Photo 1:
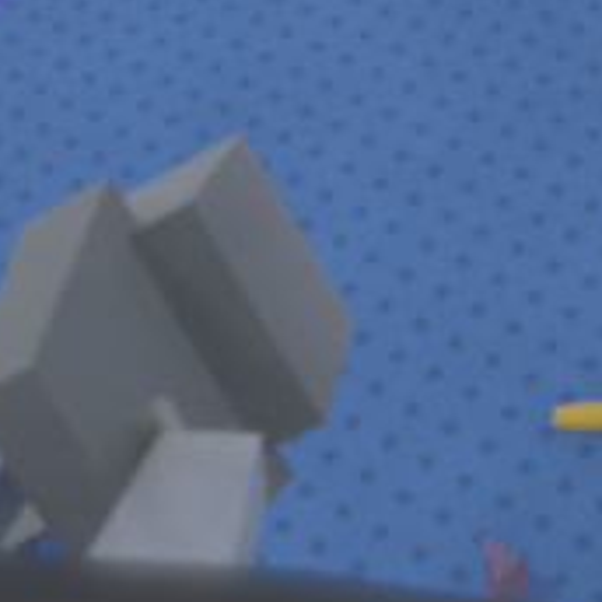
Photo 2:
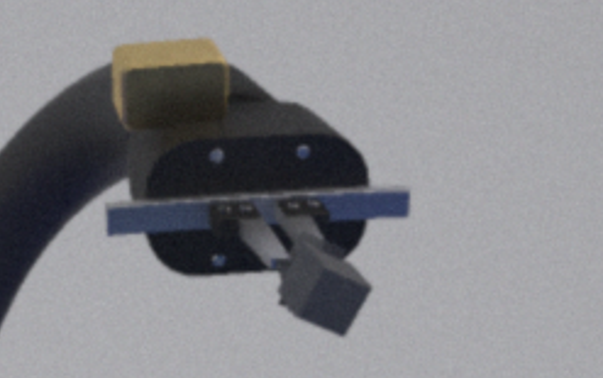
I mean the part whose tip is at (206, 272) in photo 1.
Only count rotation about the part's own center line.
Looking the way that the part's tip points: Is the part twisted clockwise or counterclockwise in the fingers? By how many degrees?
counterclockwise, 28 degrees
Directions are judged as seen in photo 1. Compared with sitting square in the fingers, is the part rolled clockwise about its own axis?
no
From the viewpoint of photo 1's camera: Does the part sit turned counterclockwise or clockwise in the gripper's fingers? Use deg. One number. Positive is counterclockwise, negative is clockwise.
28
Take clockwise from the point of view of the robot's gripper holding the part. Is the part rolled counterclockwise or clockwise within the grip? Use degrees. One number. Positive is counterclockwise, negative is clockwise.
28
